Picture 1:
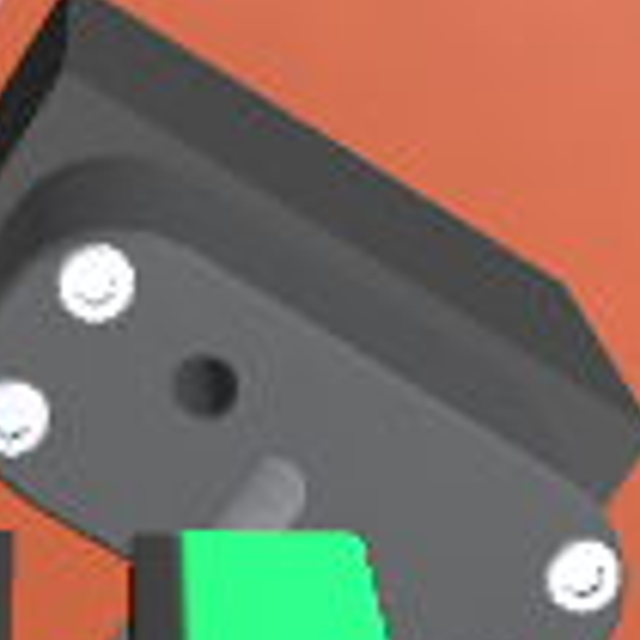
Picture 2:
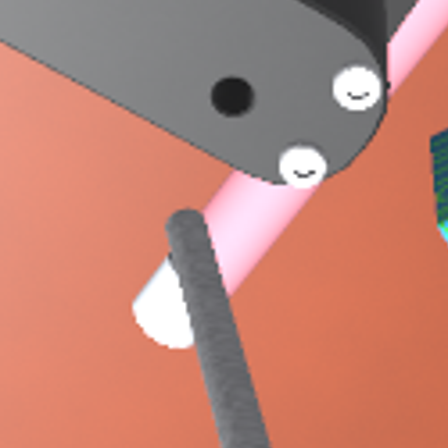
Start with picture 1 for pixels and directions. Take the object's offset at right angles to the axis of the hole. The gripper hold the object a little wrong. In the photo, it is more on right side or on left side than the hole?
Right side
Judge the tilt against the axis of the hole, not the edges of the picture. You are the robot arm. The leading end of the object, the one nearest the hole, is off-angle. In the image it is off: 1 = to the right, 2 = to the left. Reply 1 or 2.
1
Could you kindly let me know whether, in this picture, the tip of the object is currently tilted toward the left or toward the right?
The tip is tilted toward the right.
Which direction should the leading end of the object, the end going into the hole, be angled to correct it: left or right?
left
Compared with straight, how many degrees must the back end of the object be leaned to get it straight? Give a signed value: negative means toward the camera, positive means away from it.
+7°
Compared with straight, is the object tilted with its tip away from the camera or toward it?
It's tilted with its tip away from the camera.
